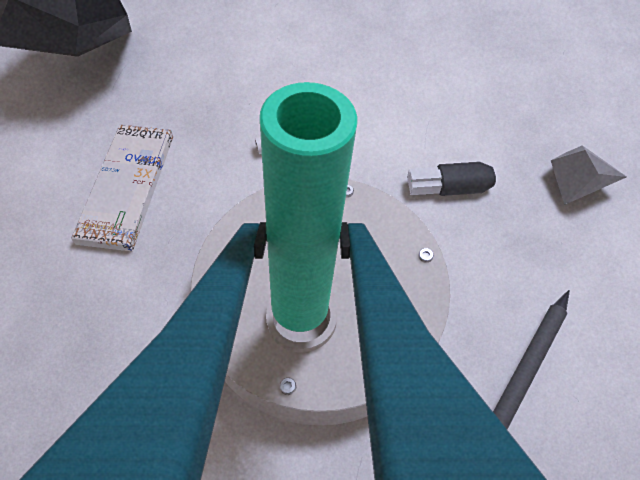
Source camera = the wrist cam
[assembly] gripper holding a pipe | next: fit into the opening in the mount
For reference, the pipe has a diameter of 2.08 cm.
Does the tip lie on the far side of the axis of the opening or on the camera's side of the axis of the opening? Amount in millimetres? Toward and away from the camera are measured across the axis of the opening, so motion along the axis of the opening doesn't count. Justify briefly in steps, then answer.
Tip at (299, 305), opening at (301, 314)
Gap along the axis ≈ 18.5 mm
Pushed straight in, it lands at (301, 324)
Its miss has a component of 9.6 px towards the camera
Scale that way ≈ 2.37 px/mm
Offset = 9.6 / 2.37 = 4.1 mm
Answer: Camera's side, 4.1 mm
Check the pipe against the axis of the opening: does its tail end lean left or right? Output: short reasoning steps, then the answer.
Tip at (299, 305)
50 mm back along its center line: (303, 234)
If it were straight, that would be at (294, 234)
The difference has a component of 8.8 px right
At about 3.5 px/mm, that's 8.8 / 3.5 = 2.5 mm
Its tail end leans asin(2.5 / 50) = 3° that way, so its tip points left
Answer: Right
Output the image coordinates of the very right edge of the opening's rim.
(330, 312)
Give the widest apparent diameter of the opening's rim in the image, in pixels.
58 px
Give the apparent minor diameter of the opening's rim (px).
53 px
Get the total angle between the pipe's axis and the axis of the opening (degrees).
3 deg
